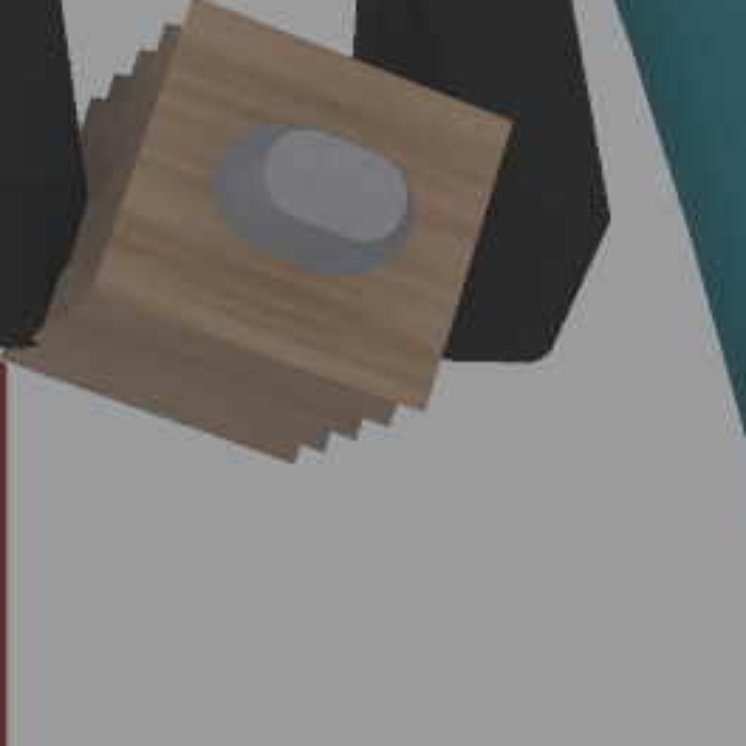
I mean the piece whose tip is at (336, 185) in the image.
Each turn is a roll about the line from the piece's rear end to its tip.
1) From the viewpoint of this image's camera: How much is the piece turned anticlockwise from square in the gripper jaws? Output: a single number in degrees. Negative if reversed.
-18

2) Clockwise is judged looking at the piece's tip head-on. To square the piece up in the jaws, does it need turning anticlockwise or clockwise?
Anticlockwise

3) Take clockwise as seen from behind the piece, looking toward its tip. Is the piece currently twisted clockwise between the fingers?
No

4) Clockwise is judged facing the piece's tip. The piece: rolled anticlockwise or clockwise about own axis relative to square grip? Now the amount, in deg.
Clockwise, 18°
